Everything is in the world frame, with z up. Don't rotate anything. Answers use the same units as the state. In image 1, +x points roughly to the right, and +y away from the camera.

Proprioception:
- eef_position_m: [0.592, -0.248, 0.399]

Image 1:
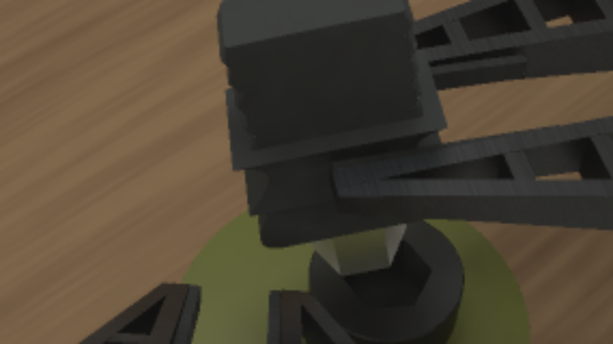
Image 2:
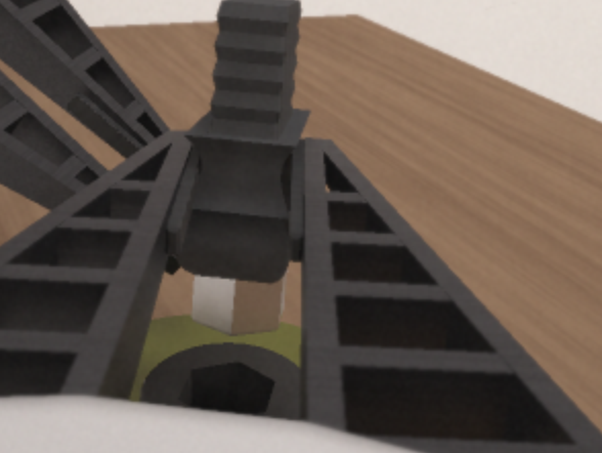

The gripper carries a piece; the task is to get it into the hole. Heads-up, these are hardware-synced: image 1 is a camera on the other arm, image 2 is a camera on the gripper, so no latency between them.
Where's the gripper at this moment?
[0.592, -0.248, 0.399]
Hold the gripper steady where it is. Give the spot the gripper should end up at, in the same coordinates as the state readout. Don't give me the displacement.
[0.592, -0.248, 0.399]
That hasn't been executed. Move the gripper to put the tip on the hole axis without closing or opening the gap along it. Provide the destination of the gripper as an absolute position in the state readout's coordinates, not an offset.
[0.598, -0.248, 0.399]
